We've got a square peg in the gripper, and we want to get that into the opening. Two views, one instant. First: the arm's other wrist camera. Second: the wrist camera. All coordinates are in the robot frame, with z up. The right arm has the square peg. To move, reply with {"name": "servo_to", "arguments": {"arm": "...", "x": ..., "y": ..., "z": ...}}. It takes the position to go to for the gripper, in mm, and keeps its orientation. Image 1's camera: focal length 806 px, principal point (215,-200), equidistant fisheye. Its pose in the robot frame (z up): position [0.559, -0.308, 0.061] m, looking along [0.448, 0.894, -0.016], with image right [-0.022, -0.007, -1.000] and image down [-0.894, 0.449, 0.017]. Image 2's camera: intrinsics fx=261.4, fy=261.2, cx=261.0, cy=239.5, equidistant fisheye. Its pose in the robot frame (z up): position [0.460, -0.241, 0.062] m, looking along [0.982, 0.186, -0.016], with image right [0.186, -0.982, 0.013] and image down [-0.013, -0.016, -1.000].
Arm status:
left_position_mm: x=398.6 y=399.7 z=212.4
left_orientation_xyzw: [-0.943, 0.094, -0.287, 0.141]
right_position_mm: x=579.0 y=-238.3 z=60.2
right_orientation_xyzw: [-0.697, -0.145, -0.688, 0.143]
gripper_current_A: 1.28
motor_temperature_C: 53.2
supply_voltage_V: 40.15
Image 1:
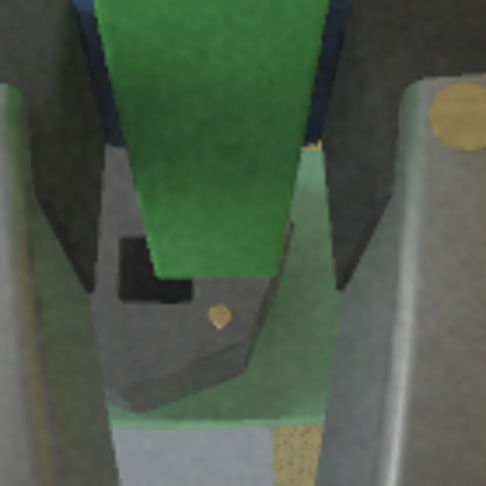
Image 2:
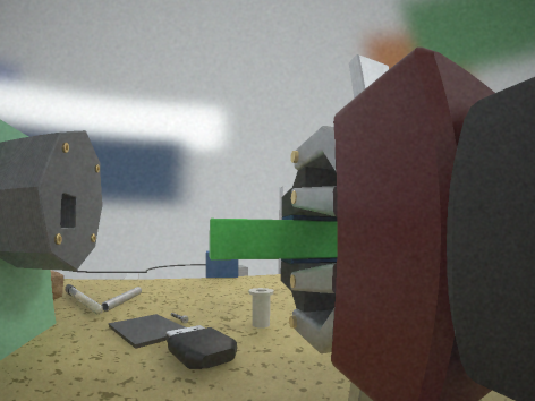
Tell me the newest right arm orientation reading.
[-0.697, -0.145, -0.688, 0.143]

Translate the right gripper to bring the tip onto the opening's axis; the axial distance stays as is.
{"name": "servo_to", "arguments": {"arm": "right", "x": 592.3, "y": -232.5, "z": 72.1}}
